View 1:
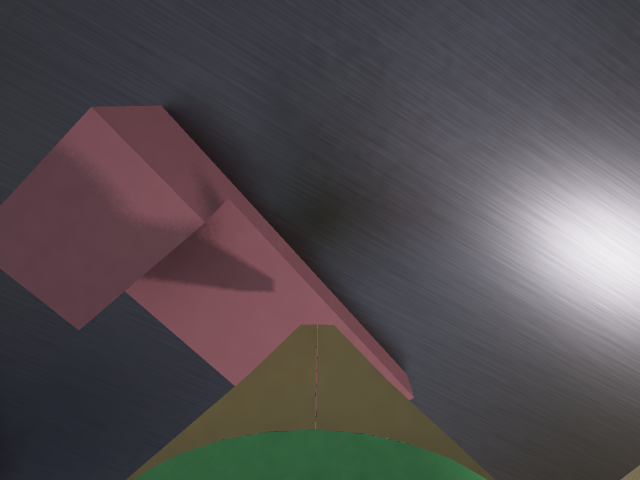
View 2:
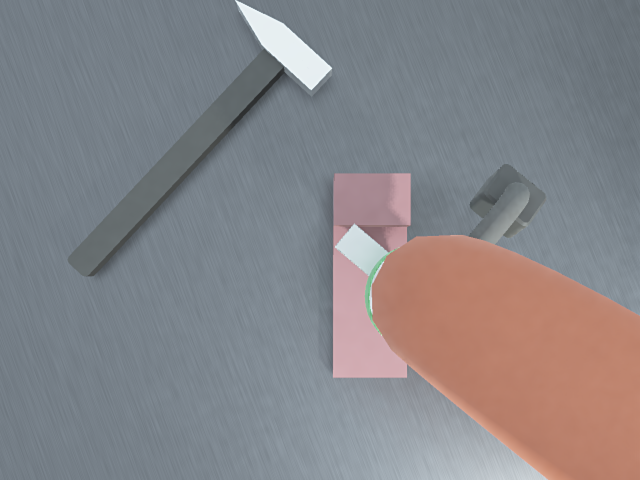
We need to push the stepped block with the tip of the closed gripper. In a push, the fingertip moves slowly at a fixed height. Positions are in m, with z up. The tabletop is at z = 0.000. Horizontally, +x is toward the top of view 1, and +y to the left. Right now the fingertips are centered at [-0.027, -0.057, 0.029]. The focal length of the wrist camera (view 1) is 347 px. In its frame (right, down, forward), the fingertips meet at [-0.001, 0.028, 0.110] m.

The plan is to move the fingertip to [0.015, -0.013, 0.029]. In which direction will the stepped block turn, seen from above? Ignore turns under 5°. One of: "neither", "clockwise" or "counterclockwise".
counterclockwise

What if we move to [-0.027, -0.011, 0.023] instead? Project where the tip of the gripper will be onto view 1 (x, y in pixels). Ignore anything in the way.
[179, 319]

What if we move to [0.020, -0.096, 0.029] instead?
[462, 182]

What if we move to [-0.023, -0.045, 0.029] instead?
[279, 318]
